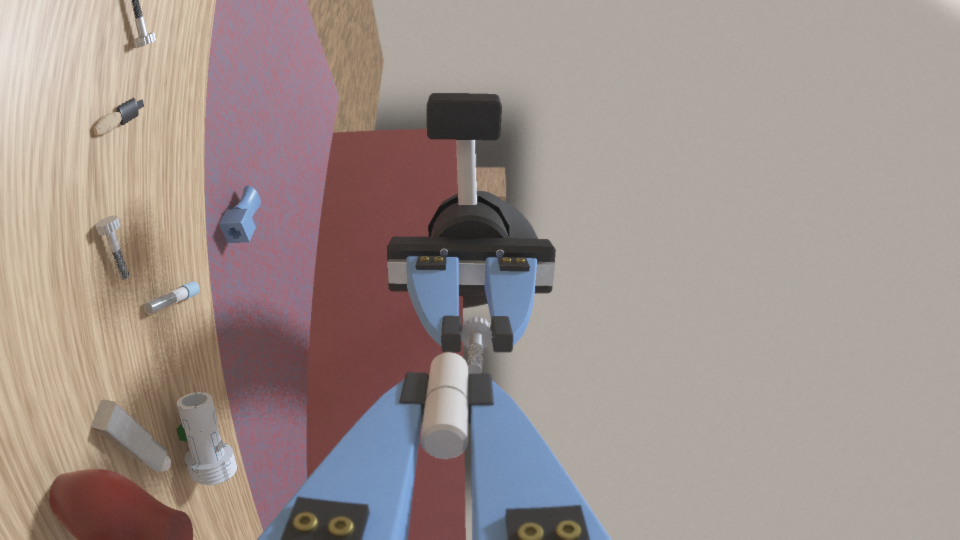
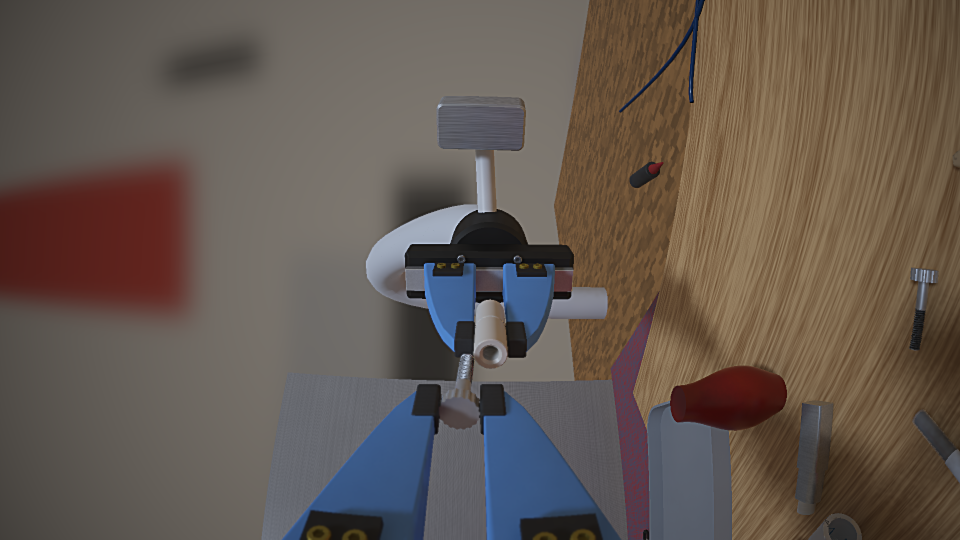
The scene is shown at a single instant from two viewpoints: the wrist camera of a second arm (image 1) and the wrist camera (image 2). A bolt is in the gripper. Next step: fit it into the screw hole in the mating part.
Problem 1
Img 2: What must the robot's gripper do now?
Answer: Tilt the bolt's back end 2 degrees right, pivoting on its leading end. Move the bolt 9.4 mm right and 2.0 mm toward the camera. Then slide it straight in.
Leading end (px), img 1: (474, 370)
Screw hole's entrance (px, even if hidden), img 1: (449, 368)
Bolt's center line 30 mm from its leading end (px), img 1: (476, 336)
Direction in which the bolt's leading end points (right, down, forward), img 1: [-0.02, 0.29, -0.96]
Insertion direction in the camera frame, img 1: [0.02, 0.32, -0.95]
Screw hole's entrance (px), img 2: (490, 354)
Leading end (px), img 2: (467, 359)
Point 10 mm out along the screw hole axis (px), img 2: (490, 367)
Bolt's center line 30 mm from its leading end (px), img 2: (460, 403)
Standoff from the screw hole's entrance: 1.2 mm
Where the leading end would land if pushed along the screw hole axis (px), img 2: (467, 358)
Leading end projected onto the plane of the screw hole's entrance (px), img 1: (474, 372)

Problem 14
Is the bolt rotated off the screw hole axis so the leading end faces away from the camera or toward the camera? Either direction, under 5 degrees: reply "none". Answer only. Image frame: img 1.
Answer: none

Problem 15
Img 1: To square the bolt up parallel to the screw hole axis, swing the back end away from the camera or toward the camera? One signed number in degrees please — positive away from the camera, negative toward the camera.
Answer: -2
